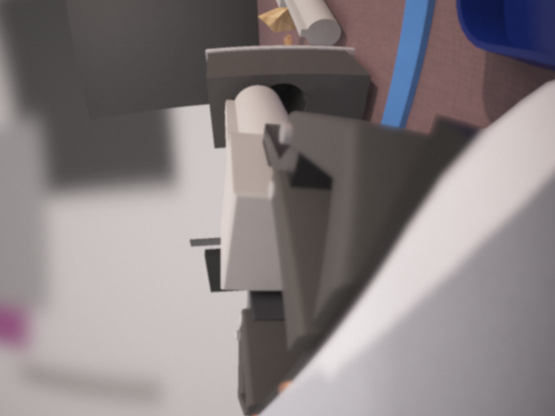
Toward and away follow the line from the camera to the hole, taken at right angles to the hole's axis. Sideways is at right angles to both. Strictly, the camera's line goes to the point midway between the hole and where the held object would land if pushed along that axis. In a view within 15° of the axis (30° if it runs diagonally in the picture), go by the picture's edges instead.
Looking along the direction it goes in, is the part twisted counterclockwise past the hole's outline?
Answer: No.
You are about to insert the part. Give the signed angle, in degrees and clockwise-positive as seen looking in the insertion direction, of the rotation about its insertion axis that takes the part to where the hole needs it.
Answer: -8.5°
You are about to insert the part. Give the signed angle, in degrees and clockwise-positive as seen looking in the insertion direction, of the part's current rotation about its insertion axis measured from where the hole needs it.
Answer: +8.5°
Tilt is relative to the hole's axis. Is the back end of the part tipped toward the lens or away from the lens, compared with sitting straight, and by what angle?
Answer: Toward the lens, 8.8°
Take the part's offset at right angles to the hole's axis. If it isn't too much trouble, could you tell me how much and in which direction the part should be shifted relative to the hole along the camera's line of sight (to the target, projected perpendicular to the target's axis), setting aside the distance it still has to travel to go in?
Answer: 9.3 mm away from the camera
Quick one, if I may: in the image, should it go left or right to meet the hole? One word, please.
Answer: right
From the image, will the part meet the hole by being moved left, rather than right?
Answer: No
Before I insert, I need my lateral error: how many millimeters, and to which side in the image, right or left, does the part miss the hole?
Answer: 17.1 mm, left
